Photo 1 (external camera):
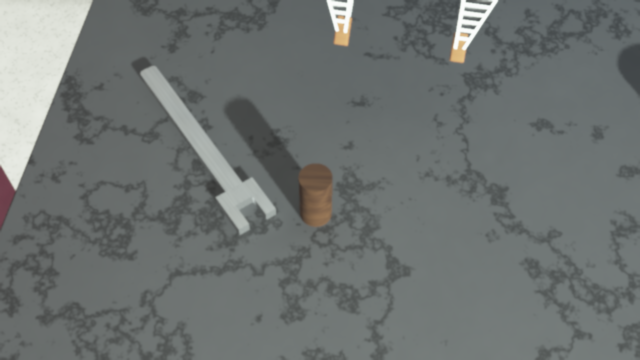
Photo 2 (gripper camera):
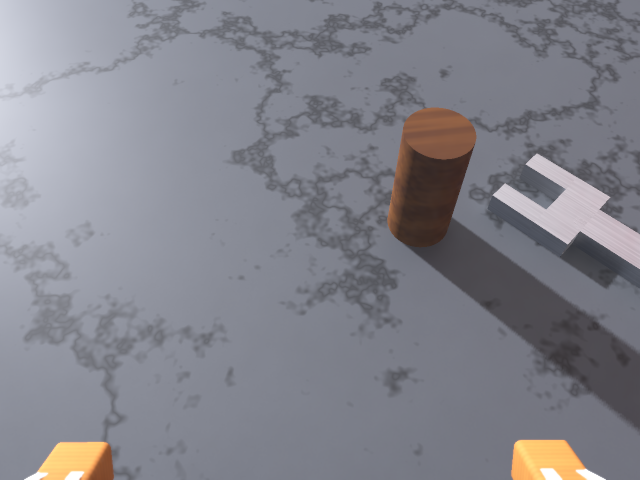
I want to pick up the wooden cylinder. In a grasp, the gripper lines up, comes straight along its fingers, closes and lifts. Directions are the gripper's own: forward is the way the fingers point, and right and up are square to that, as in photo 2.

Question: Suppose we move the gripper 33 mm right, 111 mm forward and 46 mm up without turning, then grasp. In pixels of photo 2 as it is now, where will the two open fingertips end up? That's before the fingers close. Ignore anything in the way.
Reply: (303, 144) and (510, 144)

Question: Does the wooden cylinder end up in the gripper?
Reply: Yes.
